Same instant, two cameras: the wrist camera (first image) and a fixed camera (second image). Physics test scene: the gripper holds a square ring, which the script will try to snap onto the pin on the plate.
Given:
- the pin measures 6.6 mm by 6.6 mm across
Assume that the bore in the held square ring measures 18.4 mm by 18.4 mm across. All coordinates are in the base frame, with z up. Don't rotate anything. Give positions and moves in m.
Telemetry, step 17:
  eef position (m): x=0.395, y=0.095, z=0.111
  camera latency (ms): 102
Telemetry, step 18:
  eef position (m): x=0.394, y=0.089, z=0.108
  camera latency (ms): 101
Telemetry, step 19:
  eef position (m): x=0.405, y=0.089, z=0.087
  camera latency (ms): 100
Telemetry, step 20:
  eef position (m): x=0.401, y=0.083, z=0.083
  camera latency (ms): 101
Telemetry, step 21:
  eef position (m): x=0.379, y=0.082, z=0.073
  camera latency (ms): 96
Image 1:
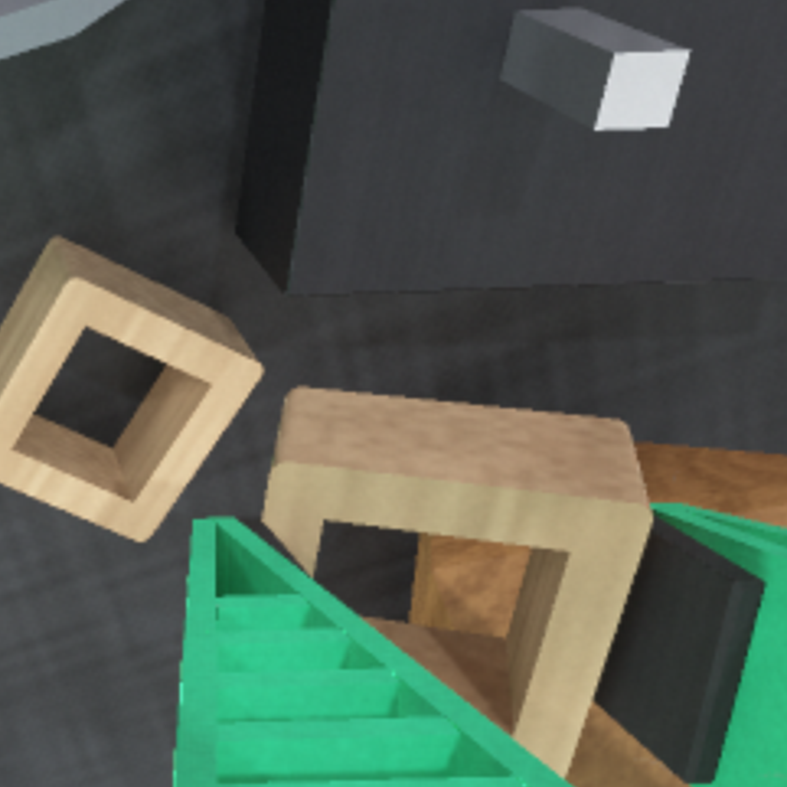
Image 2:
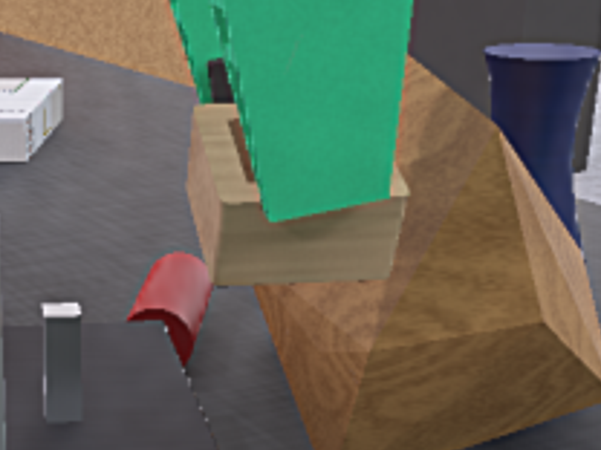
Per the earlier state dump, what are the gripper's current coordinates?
x=0.379, y=0.082, z=0.073
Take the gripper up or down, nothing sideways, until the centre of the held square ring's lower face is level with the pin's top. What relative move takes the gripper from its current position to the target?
x=0.000, y=0.000, z=-0.019
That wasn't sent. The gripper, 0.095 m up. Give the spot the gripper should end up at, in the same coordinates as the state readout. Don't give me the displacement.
x=0.379, y=0.082, z=0.168
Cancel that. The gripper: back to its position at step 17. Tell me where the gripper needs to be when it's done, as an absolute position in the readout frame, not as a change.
x=0.395, y=0.095, z=0.111
